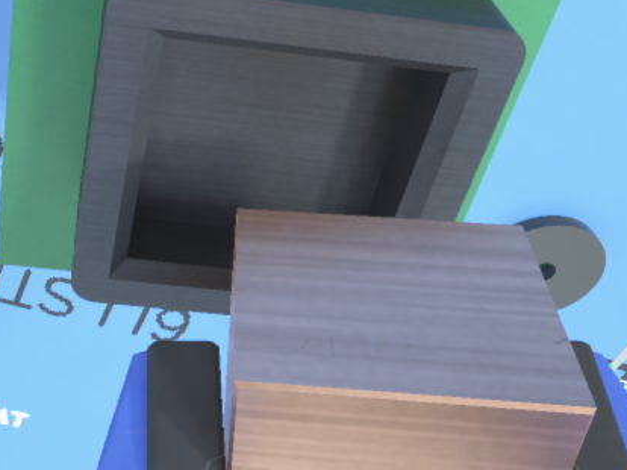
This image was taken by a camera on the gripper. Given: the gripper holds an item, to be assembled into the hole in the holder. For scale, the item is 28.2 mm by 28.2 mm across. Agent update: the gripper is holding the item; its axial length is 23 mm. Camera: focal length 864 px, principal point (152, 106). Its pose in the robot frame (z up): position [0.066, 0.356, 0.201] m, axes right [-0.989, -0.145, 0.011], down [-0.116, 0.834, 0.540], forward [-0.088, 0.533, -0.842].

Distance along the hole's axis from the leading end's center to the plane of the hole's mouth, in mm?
13.3 mm
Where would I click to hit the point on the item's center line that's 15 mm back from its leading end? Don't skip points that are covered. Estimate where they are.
(376, 430)
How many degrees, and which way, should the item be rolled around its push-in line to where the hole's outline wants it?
8° clockwise.
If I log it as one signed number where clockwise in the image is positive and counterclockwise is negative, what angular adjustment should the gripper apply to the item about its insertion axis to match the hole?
8°
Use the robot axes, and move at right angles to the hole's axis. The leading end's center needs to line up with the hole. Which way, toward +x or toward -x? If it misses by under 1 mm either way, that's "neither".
+x
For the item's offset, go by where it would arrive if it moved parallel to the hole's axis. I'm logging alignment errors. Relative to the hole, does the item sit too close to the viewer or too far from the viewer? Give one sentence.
It sits too far from the viewer.
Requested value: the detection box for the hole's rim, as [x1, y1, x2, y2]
[126, 46, 456, 294]
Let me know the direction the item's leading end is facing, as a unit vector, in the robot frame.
[-0.11, -0.01, -0.99]
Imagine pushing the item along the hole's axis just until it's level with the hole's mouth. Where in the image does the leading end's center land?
(336, 234)
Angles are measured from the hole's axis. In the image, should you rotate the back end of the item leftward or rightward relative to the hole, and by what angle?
Rightward, 6°
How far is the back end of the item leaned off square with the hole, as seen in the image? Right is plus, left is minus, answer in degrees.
-6°
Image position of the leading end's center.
(359, 315)
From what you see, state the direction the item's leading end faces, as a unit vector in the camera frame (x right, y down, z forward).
[0.10, -0.53, 0.84]
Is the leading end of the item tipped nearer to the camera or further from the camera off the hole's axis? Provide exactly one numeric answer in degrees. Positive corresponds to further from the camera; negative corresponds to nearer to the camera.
2
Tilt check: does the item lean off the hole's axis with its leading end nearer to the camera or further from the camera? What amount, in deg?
further, 2 deg
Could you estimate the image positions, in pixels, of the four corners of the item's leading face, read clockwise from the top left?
(237, 206), (521, 223), (466, 410), (224, 391)
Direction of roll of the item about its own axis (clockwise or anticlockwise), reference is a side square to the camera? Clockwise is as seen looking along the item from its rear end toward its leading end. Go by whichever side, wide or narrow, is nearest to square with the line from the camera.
clockwise
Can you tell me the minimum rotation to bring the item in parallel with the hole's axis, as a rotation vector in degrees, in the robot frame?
[0, -6, 0]
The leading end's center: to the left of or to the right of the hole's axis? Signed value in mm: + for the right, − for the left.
5.1
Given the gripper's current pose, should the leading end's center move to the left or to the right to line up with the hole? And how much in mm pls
left, 5.1 mm
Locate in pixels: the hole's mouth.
(279, 182)
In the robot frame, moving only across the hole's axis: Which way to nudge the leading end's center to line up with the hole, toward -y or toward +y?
-y
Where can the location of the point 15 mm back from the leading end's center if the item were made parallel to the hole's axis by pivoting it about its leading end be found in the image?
(393, 432)
